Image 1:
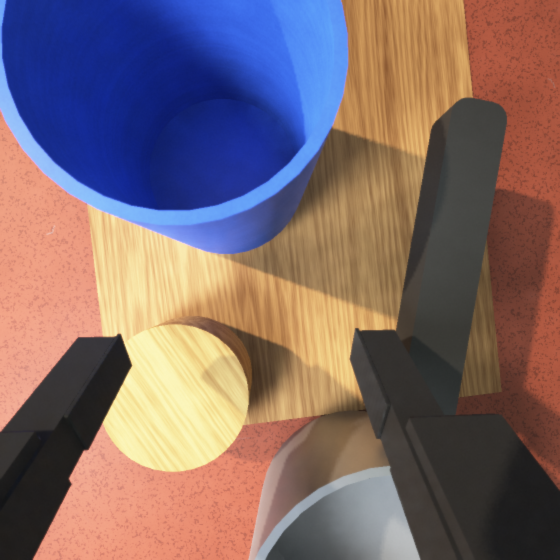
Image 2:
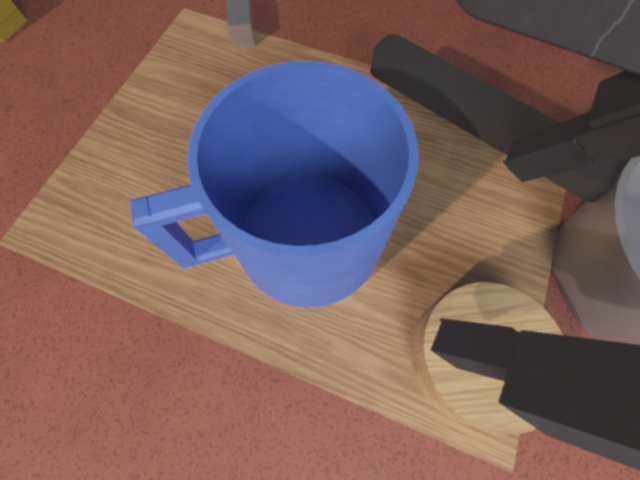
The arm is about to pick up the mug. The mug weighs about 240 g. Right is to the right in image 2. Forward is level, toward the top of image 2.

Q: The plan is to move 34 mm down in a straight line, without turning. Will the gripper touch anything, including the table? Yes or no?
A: Yes
